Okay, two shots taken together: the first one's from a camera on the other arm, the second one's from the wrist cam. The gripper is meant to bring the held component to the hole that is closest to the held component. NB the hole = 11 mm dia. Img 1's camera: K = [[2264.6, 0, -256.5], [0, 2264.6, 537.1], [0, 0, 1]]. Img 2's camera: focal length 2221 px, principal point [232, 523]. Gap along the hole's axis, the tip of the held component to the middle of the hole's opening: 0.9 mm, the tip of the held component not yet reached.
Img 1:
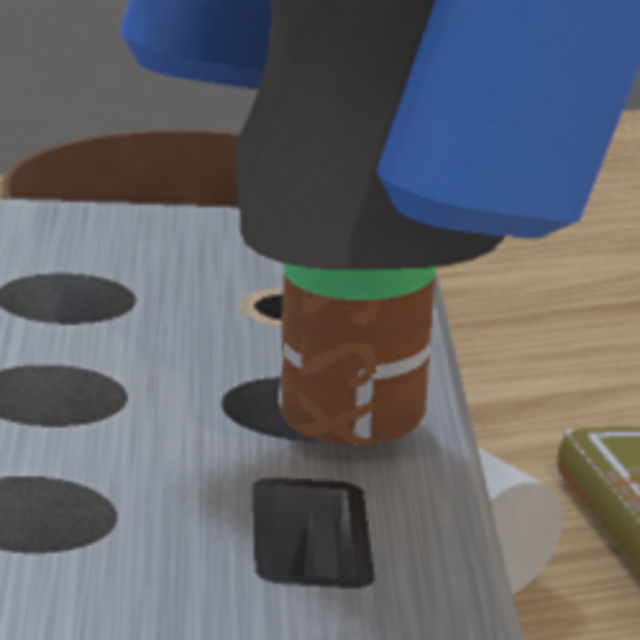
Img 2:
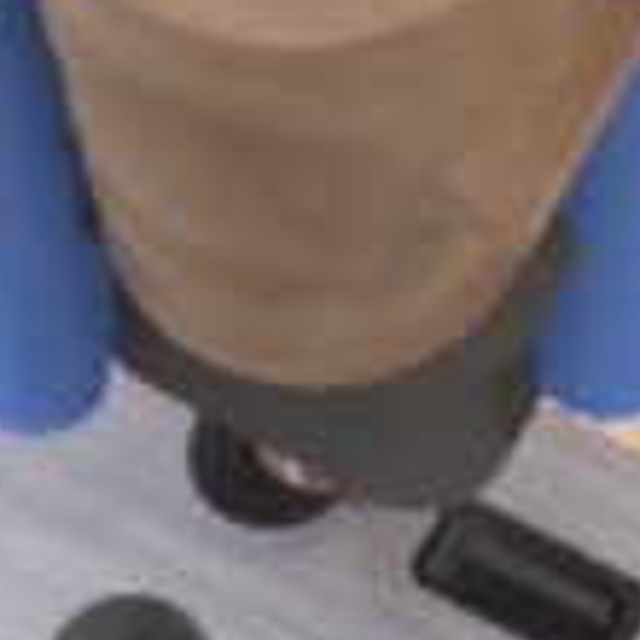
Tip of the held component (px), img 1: [351, 412]
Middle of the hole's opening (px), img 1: [301, 408]
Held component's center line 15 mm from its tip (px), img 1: [362, 206]
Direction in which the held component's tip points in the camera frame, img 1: [0.09, 0.86, 0.51]
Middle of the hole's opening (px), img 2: [271, 450]
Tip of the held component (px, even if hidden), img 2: [326, 420]
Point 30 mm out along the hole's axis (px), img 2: [231, 220]
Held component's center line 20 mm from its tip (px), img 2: [321, 301]
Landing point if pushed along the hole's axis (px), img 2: [327, 426]
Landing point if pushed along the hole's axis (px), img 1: [350, 424]

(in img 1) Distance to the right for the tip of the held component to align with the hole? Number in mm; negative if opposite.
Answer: -3.3

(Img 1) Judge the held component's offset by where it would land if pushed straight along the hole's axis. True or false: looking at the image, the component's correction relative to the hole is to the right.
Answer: False

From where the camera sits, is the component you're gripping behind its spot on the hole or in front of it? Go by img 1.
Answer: In front

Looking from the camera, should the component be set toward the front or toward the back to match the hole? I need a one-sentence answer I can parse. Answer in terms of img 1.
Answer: It should be set toward the back.

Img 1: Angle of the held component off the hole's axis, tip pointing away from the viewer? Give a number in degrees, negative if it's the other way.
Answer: +4

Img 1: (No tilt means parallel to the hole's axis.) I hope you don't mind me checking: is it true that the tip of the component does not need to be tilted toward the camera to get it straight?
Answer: No

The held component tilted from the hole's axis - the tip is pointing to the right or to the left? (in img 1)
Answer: Right

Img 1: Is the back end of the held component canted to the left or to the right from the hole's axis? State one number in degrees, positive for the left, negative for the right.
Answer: +3

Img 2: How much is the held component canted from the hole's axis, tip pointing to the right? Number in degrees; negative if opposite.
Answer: -1
